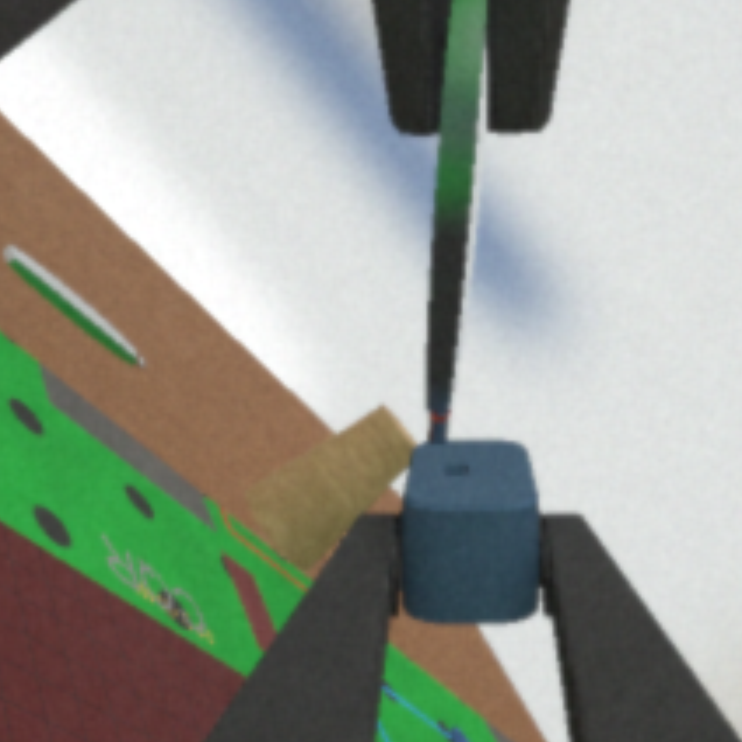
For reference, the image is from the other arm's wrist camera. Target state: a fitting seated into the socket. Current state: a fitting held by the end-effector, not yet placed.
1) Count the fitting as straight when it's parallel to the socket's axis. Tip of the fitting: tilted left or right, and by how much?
Left by 5°
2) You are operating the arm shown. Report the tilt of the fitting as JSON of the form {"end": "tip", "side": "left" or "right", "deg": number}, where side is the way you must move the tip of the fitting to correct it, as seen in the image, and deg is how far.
{"end": "tip", "side": "right", "deg": 5}
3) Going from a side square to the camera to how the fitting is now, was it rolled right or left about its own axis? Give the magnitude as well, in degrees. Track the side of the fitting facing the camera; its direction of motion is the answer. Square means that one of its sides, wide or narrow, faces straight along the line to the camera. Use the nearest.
Hard to tell from this view: somewhere between 26° left and 14° right. A closer look or another angle would help.
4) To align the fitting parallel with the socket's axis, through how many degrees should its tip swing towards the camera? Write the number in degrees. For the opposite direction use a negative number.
10
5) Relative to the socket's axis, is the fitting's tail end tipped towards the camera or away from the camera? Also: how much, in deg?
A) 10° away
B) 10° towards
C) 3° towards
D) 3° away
B
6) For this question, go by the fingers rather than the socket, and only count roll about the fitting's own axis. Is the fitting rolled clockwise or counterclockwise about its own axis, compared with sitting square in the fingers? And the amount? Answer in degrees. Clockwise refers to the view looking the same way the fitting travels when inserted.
Unclear from this view: somewhere between 12° counterclockwise and 52° counterclockwise. A closer look or another angle would help.
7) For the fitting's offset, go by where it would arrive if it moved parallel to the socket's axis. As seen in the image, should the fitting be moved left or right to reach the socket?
Right
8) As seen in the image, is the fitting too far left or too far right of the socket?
Too far left
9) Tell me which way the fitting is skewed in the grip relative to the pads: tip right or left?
Left
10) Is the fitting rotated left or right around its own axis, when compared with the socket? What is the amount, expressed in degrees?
Can't tell exactly from this view: probably between 28° left and 12° right. I'd look again from closer, or from another side.
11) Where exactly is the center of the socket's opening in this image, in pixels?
(454, 469)
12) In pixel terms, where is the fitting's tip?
(438, 437)
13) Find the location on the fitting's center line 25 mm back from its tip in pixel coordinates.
(451, 273)
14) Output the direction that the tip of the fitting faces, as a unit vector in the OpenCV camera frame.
[-0.08, 0.96, 0.28]
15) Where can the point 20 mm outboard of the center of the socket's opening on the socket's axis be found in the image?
(454, 334)
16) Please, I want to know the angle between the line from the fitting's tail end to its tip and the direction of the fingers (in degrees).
11
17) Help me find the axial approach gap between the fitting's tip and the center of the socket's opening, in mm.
4.4
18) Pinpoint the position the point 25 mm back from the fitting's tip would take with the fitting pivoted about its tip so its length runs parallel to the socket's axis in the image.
(437, 268)
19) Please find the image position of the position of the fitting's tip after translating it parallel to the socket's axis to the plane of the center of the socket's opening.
(438, 466)
